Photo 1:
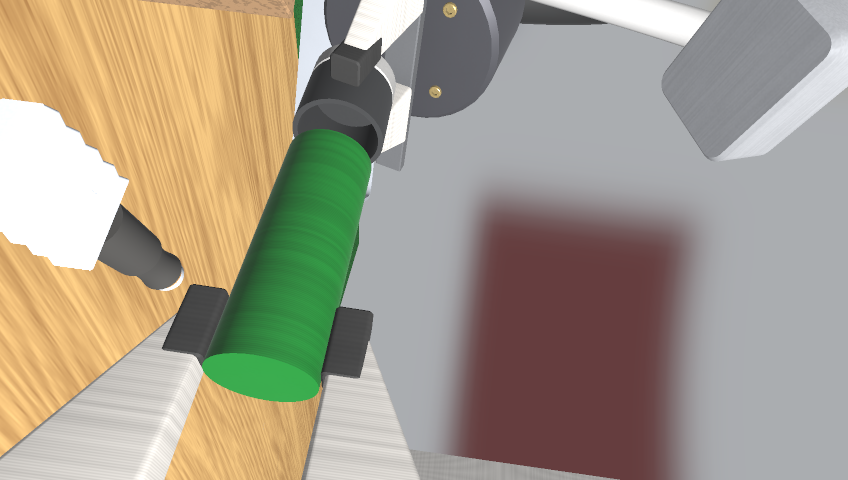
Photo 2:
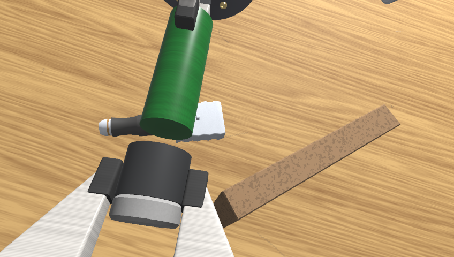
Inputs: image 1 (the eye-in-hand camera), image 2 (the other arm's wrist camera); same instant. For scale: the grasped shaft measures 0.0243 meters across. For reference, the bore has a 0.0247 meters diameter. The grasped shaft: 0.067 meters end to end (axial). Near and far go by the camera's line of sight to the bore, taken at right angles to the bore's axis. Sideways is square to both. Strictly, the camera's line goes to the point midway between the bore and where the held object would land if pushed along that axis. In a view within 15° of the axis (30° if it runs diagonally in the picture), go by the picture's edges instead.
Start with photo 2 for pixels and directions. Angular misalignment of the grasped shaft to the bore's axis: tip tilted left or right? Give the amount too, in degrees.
0°
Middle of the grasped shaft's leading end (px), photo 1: (330, 162)
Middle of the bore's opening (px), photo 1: (338, 137)
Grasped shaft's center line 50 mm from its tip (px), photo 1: (283, 311)
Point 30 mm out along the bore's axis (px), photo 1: (315, 210)
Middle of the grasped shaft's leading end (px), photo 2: (166, 129)
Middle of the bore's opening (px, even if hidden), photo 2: (160, 152)
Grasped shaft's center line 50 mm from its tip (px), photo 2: (186, 44)
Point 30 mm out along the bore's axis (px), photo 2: (173, 94)
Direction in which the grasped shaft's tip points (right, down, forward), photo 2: [-0.12, 0.90, -0.41]
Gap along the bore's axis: 1.13 cm
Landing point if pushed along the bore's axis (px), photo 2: (160, 152)
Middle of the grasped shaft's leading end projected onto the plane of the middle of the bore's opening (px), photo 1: (338, 136)
